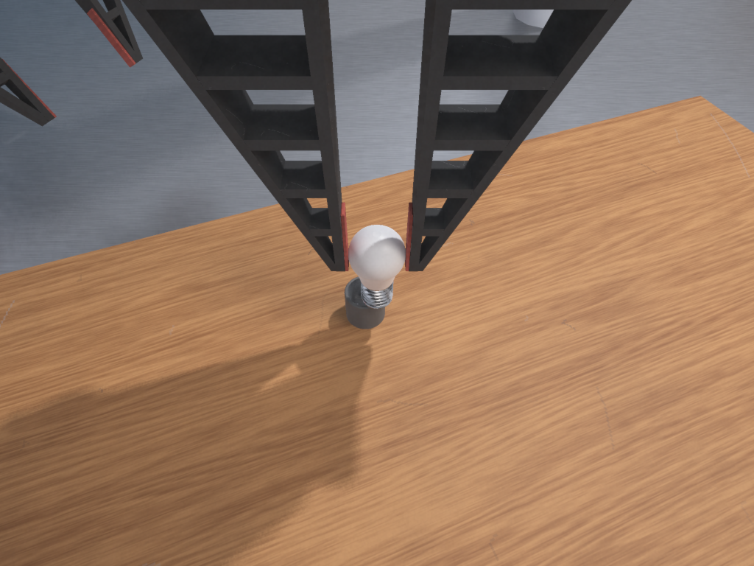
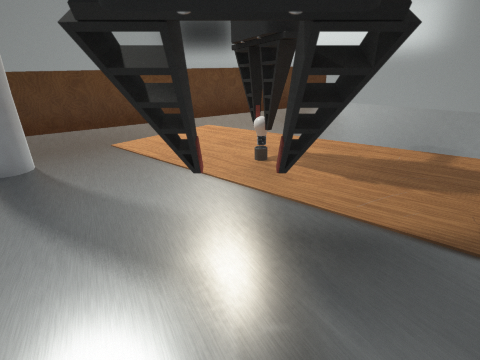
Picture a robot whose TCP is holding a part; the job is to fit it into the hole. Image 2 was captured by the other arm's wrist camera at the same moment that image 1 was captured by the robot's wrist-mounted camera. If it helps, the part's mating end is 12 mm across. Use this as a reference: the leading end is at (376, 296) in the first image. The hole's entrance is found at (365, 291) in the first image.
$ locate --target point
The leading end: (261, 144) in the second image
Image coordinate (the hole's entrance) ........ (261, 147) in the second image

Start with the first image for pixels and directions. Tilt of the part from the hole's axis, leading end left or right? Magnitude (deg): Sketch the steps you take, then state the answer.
Leading end at (376, 296)
30 mm back along its center line: (376, 242)
If it were straight, that would be at (377, 242)
The difference has a component of 0.1 px left
At about 3.07 px/mm, that's 0.1 / 3.07 = 0.0 mm
Its tail end leans asin(0.0 / 30) = 0° that way
Answer: 0 degrees
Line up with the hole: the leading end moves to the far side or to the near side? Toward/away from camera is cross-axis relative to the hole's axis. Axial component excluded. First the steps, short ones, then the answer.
The first image: leading end at (376, 296), hole at (365, 291)
The second image: leading end at (261, 144), hole at (261, 147)
Let g be the gap along the axis, d the offset away from the first image's camera, and s the offset to the right in the first image
s ≈ 4.5 mm
In the first image it looks -2.2 mm out along the axis: 0.59 g + 0.81 d - 0.02 s = -2.2
In the second image it looks 3.5 mm out along the axis: 0.97 g - 0.14 d + 0.21 s = 3.5
Solving: g = 2.0 mm, d = -4.1 mm
Answer: far side
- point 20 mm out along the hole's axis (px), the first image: (363, 257)
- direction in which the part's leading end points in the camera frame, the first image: [0.00, 0.61, 0.80]
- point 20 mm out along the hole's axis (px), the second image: (261, 131)
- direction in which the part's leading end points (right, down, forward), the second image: [0.03, 0.93, 0.37]
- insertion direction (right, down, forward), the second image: [0.03, 0.93, 0.37]
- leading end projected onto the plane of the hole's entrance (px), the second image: (261, 146)
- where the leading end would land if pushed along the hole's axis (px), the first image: (376, 299)
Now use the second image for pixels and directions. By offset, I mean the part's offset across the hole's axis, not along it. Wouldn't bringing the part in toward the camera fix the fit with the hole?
Yes
